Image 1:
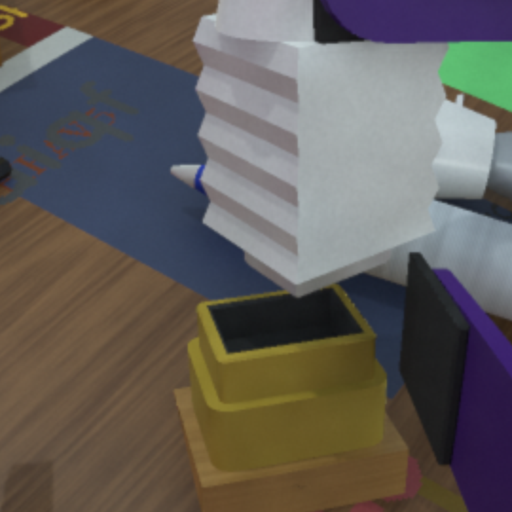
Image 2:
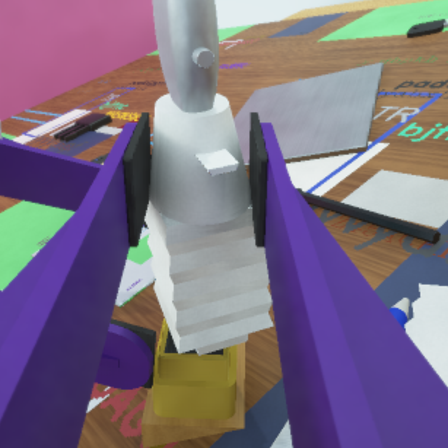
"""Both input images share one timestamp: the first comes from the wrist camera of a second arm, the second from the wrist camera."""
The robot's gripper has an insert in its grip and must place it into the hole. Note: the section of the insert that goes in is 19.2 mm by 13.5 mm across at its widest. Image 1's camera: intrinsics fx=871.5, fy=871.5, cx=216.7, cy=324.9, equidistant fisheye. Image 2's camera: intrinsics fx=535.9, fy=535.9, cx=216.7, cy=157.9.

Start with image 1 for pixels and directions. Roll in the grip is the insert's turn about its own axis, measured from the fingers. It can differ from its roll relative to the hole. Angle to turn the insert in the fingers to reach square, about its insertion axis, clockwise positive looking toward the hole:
+19°
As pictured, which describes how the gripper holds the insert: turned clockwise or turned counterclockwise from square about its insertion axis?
It's held turned counterclockwise from square.
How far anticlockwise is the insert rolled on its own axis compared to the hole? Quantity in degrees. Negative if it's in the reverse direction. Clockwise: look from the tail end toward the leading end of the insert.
21
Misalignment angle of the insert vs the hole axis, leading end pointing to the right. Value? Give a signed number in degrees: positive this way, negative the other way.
-1
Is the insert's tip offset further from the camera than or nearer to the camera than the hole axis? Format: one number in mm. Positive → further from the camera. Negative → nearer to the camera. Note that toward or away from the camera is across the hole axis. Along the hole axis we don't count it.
7
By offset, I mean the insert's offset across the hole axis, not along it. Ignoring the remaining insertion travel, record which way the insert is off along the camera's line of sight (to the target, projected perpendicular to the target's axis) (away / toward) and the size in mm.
Away, 7 mm
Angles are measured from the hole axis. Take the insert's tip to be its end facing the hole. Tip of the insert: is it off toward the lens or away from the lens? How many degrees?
Away from the lens, 4°
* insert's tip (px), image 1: (317, 263)
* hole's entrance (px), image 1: (283, 318)
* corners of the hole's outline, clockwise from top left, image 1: (210, 306), (330, 289), (359, 331), (230, 351)
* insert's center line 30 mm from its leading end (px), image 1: (320, 83)
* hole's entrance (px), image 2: (196, 326)
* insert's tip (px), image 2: (211, 326)
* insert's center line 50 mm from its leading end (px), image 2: (196, 153)
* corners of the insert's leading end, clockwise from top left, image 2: (180, 311), (223, 300), (246, 341), (198, 355)
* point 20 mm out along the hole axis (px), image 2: (195, 267)
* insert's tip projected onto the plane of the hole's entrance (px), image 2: (211, 344)
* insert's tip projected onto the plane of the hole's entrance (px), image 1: (317, 298)
